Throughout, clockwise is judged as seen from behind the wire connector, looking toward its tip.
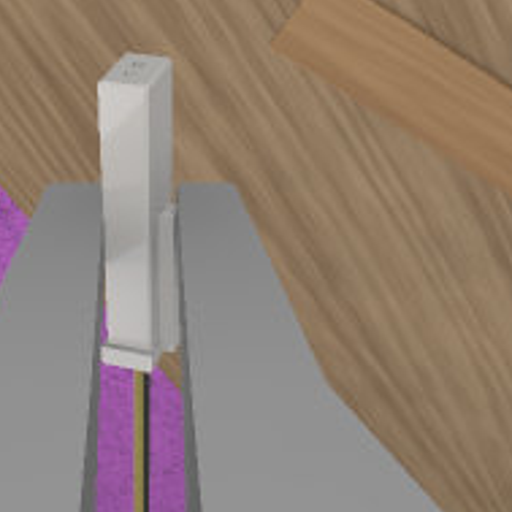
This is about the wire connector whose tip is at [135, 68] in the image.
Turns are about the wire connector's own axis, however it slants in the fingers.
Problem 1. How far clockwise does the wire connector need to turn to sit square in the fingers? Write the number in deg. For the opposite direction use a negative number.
19.0
